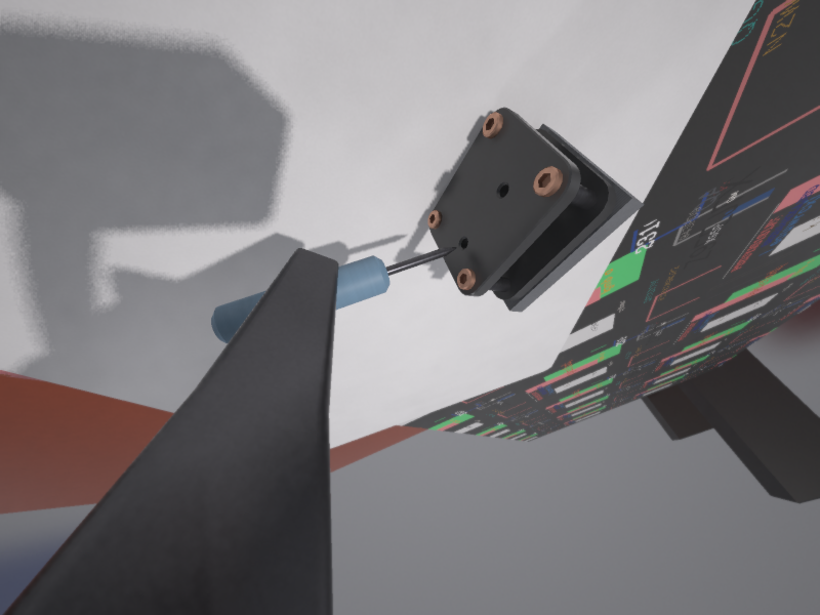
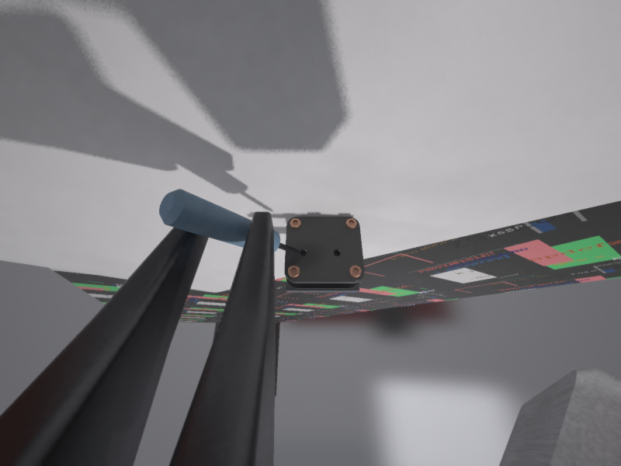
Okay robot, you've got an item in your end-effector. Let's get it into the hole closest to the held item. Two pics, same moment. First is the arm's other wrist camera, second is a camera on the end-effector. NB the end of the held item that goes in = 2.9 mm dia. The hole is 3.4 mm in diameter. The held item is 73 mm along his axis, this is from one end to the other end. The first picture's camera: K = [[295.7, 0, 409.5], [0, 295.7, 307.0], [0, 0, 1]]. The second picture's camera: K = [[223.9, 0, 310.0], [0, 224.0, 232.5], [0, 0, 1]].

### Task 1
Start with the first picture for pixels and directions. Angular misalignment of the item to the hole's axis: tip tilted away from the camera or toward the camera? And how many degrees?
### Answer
13° toward

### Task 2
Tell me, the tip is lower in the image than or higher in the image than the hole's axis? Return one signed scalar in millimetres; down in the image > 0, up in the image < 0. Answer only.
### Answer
2

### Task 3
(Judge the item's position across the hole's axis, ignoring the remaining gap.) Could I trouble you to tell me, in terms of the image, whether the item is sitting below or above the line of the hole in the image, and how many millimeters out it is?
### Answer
Below, 2 mm

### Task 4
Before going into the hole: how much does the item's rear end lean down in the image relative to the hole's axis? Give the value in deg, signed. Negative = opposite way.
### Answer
29

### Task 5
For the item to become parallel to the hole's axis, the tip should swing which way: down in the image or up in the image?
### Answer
down
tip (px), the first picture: (456, 247)
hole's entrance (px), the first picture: (463, 243)
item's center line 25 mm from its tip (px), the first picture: (382, 273)
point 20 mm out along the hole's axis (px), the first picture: (410, 231)
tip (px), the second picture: (300, 253)
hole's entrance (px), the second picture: (303, 252)
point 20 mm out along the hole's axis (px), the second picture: (302, 238)
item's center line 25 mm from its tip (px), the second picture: (271, 242)
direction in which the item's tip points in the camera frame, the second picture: [0.51, 0.27, 0.81]
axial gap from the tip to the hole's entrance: 3 mm
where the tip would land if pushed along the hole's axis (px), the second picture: (301, 254)
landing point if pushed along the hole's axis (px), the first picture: (462, 249)
